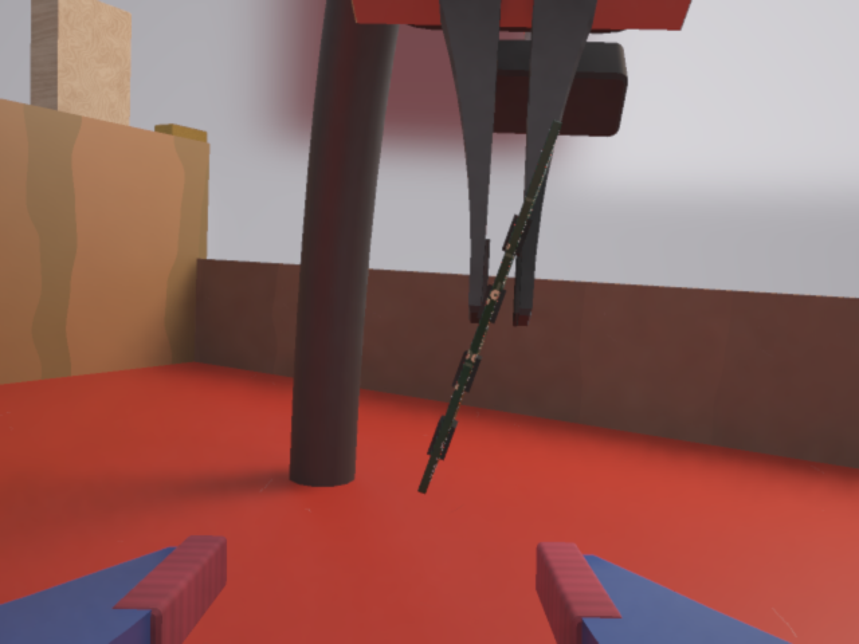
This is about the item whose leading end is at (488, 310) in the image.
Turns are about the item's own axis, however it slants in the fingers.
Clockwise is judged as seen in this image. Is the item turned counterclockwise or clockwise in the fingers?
Clockwise
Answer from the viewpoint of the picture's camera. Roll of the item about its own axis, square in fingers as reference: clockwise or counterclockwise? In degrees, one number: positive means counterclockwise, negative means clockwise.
-17
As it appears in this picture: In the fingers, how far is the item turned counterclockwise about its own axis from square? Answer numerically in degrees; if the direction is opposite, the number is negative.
-17
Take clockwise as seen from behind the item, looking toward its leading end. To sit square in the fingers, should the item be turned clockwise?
Yes
